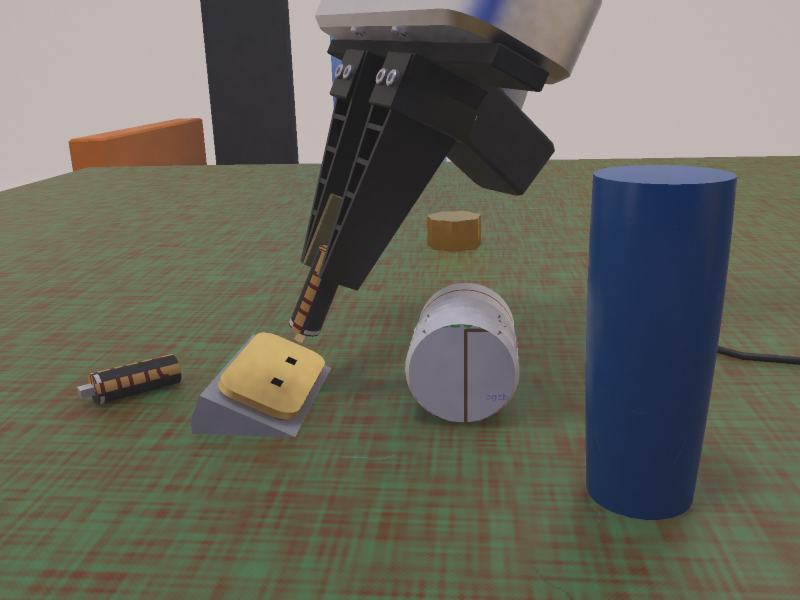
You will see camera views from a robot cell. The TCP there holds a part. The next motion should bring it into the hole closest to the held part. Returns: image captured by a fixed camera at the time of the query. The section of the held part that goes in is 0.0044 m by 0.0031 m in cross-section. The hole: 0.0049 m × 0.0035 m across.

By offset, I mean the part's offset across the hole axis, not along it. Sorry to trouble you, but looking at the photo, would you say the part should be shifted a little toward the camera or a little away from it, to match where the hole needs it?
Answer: away
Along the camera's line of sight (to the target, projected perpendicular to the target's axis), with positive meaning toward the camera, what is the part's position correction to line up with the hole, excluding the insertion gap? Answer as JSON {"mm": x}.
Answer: {"mm": -4.4}
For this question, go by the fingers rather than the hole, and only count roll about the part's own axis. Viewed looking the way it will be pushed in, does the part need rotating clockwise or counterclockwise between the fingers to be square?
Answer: counterclockwise
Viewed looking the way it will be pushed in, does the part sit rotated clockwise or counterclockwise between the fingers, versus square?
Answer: clockwise
